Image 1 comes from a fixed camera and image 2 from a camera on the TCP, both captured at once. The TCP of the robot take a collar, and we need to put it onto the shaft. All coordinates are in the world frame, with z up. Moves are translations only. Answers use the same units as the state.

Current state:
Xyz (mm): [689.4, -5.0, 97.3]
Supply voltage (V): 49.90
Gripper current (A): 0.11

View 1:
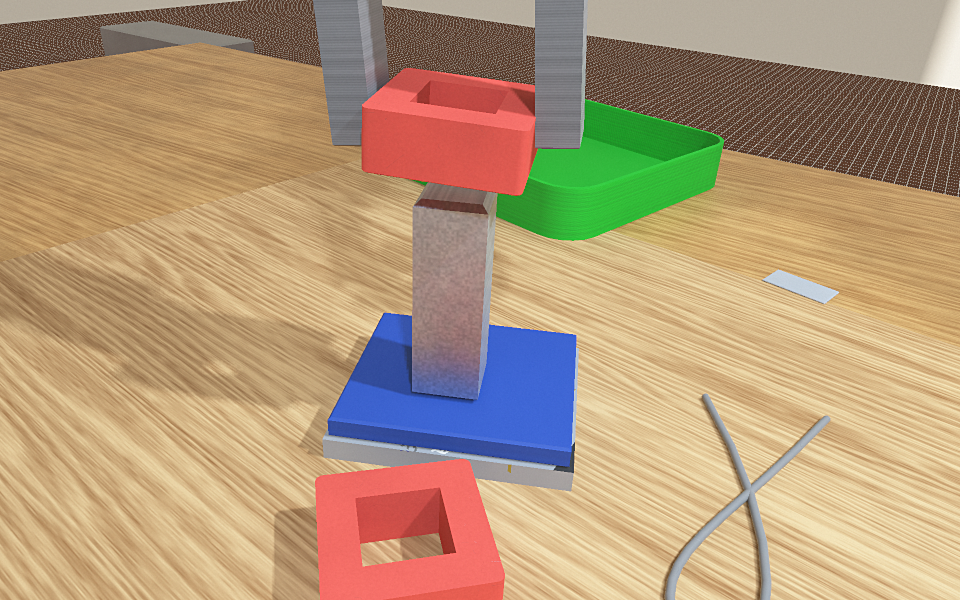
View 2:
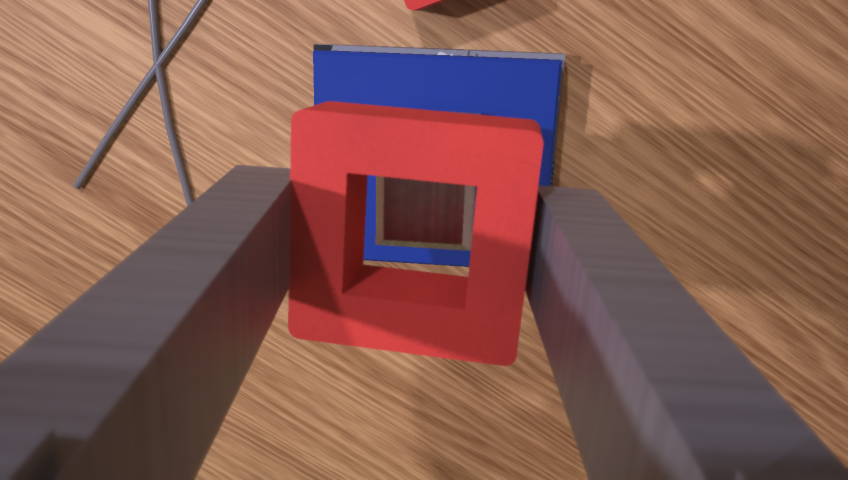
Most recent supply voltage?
49.90 V
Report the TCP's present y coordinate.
-5.0 mm
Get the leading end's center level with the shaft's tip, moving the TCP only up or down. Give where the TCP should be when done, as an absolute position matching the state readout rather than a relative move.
[689.4, -5.0, 87.2]
